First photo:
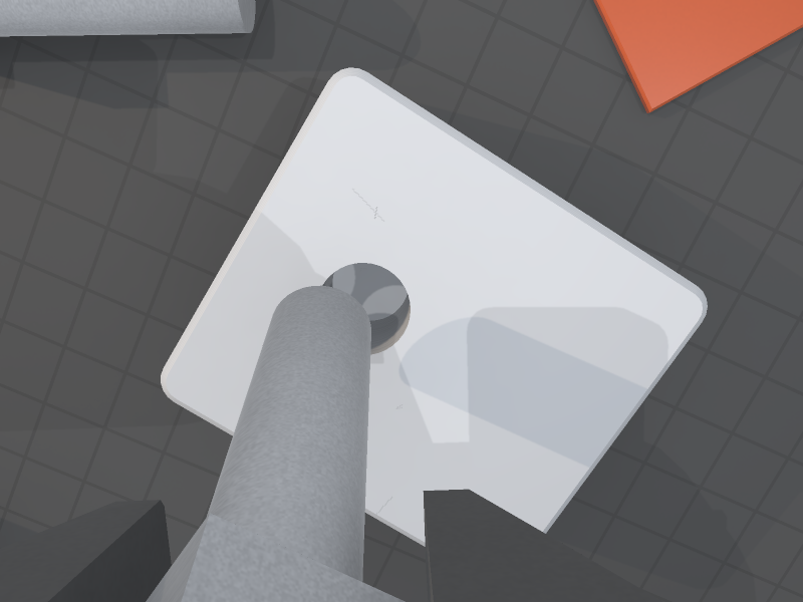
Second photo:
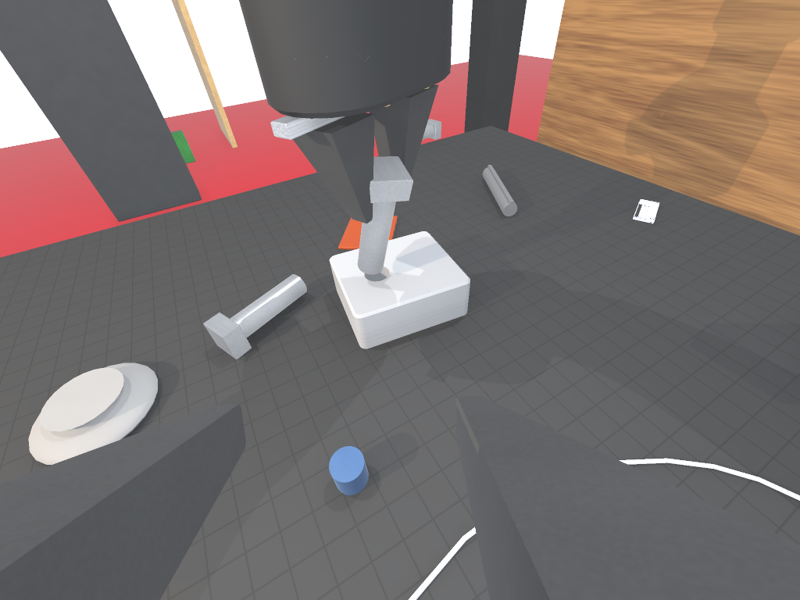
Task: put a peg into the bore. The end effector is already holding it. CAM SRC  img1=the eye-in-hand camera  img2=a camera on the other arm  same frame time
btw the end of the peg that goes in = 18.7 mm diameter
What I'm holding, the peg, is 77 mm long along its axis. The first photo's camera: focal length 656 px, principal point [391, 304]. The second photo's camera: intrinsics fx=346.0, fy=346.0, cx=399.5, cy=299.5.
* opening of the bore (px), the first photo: [363, 309]
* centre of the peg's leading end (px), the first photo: [321, 331]
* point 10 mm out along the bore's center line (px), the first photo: [360, 320]
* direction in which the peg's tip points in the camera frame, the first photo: [-0.01, -0.45, 0.89]
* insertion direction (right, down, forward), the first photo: [0.01, -0.20, 0.98]
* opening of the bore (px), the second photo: [376, 273]
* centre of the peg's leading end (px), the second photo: [370, 265]
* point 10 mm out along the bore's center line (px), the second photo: [375, 262]
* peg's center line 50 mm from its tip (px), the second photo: [379, 208]
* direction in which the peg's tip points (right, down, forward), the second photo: [-0.17, 0.62, 0.76]
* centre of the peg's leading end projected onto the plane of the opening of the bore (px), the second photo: [372, 279]
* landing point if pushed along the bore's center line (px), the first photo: [328, 316]

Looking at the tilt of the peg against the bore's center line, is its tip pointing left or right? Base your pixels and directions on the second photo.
left

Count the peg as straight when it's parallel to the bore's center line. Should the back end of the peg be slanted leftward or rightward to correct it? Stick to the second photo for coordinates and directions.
It should be slanted leftward.

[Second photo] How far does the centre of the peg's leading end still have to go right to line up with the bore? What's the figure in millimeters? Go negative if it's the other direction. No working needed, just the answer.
4

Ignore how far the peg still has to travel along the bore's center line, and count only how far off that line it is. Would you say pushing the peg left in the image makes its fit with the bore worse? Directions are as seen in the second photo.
Yes

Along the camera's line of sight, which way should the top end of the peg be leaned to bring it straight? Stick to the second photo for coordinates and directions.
Away from the camera

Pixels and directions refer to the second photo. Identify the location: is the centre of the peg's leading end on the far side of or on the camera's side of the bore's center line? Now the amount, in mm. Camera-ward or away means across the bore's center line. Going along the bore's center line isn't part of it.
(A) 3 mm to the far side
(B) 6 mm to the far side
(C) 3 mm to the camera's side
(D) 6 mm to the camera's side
D

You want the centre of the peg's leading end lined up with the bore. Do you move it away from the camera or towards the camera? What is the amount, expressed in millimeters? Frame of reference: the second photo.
away, 6 mm

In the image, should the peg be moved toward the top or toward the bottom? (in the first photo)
Top
